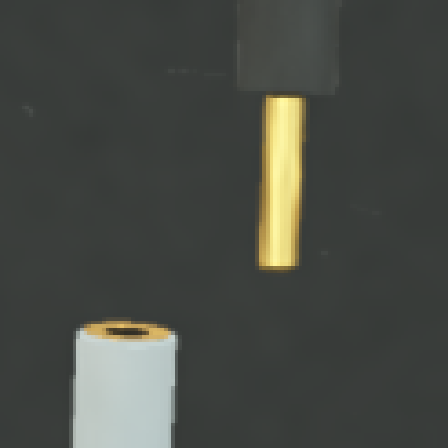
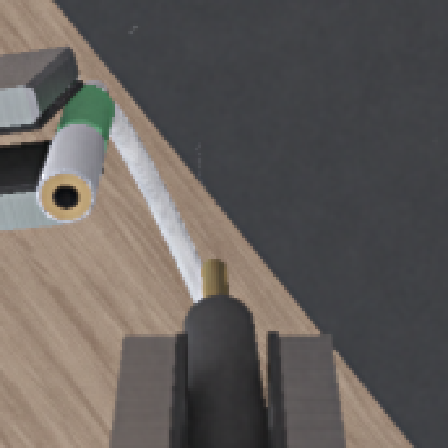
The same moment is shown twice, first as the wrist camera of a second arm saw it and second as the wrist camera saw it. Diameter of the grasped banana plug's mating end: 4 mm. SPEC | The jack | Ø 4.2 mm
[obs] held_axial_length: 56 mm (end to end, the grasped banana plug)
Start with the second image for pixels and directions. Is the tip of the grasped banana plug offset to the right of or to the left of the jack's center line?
Right
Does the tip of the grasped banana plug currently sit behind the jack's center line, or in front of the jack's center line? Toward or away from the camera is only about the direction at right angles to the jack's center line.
Behind
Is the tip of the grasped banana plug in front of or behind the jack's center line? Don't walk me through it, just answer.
Behind
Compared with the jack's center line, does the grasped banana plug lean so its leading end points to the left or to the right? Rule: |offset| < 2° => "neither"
Left
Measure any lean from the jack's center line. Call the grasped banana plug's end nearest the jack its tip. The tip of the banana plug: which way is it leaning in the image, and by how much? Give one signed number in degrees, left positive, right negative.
3.0°
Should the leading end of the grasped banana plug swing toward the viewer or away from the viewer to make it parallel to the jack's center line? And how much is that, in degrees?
Toward, 1.4°
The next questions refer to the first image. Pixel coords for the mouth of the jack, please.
(127, 332)
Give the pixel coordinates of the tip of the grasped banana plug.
(277, 270)
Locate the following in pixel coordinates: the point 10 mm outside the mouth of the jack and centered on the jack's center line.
(132, 223)
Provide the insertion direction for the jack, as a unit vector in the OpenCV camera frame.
[-0.05, 1.00, 0.08]
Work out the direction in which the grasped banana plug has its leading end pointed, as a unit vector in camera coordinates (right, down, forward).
[-0.04, 1.00, 0.03]
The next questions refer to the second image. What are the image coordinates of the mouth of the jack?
(65, 196)
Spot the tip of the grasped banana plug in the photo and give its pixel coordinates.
(213, 268)
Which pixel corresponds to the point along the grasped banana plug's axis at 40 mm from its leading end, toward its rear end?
(226, 412)
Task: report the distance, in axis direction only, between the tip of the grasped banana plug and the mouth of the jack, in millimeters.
3.0 mm
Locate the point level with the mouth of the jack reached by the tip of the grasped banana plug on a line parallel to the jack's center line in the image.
(213, 259)
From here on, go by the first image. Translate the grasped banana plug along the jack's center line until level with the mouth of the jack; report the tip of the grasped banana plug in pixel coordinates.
(275, 299)
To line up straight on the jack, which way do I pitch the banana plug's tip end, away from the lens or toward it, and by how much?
Away from the lens, 3.2°
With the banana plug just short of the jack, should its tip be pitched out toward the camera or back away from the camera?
Back away from the camera
